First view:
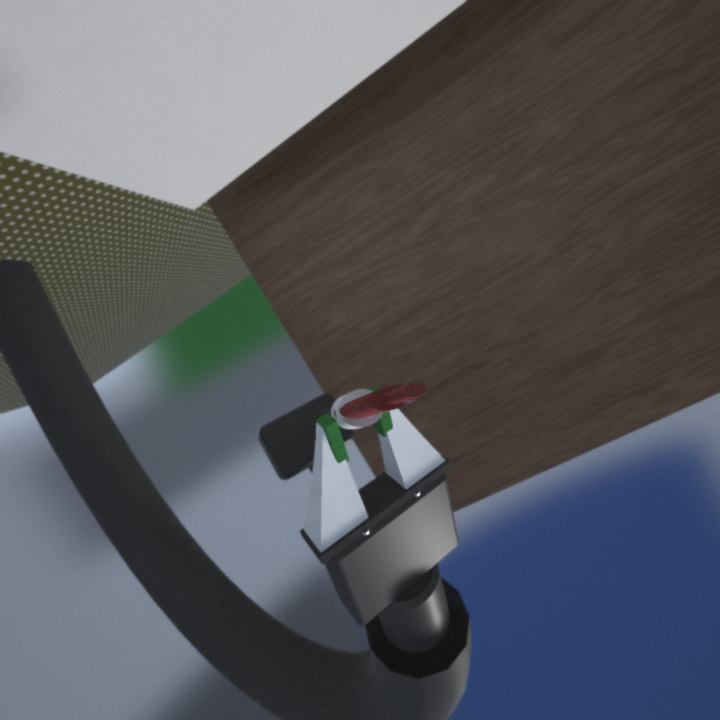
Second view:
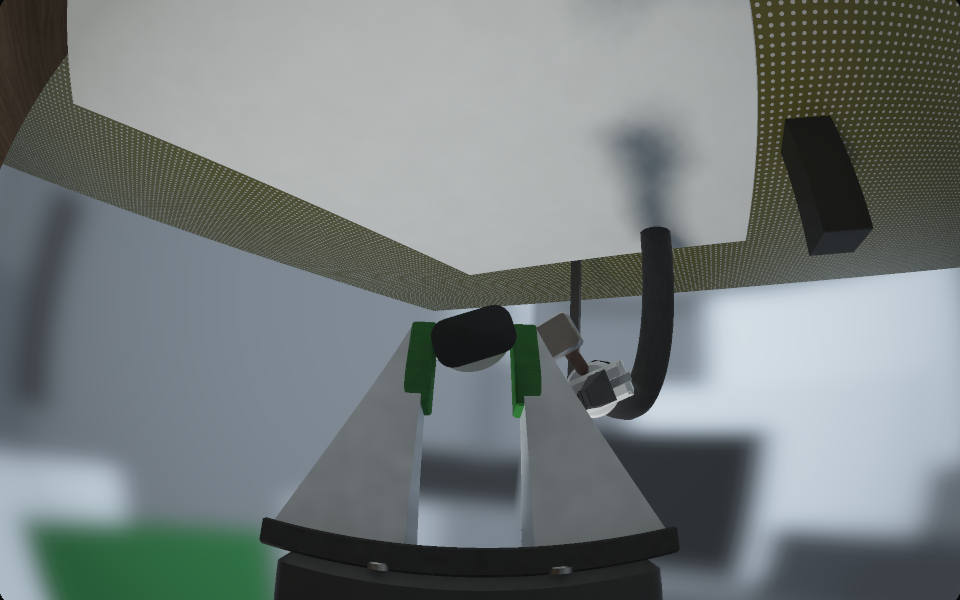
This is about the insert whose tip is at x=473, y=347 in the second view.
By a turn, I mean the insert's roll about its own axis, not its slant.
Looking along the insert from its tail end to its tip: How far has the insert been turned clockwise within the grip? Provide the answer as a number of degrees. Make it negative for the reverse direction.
-18
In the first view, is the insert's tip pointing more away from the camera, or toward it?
toward
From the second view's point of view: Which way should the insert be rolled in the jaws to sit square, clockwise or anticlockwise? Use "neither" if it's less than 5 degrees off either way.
clockwise
